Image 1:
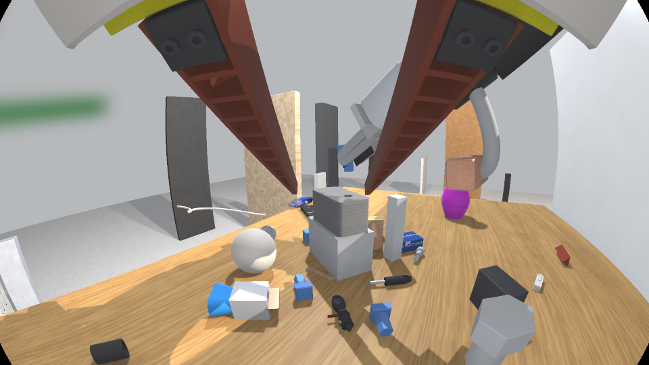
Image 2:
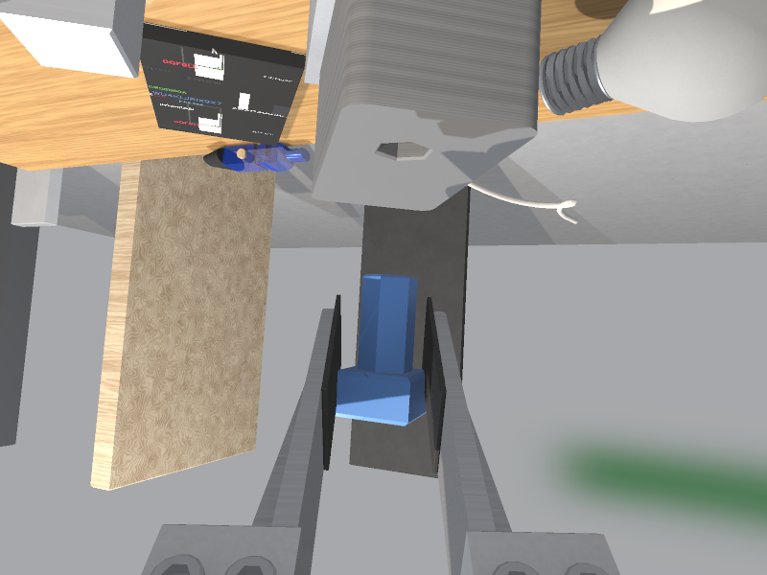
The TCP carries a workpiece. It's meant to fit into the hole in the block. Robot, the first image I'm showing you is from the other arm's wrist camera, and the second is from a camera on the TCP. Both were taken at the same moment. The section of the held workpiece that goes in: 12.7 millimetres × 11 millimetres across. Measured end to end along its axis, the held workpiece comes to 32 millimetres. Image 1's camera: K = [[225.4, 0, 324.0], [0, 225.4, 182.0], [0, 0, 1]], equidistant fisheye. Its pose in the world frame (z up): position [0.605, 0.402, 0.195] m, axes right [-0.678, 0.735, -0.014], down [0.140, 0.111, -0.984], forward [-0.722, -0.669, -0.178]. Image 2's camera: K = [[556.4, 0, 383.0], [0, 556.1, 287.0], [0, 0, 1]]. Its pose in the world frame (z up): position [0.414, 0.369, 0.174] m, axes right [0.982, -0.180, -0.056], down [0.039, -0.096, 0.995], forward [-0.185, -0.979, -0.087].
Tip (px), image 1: [348, 171]
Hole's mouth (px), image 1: [347, 195]
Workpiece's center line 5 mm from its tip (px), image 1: [348, 167]
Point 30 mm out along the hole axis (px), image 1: [347, 170]
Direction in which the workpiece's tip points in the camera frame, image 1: [0.05, 0.99, 0.12]
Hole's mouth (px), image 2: [403, 151]
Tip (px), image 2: [390, 275]
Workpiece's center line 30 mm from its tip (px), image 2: [382, 407]
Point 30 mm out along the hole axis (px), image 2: [396, 279]
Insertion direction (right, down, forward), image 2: [0.06, -0.99, 0.09]
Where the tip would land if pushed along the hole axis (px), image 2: [397, 150]
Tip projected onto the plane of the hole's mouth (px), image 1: [348, 195]
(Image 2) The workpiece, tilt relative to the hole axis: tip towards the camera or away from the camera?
Towards
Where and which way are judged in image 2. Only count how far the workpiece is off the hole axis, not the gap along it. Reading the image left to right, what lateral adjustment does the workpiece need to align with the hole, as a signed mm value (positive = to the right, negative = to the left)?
+1 mm
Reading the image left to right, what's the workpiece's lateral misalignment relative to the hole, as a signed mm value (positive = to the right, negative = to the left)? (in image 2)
-1 mm
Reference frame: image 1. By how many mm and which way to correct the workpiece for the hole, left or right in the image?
2 mm left
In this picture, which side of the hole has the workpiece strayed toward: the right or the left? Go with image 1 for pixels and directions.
It has strayed toward the right.
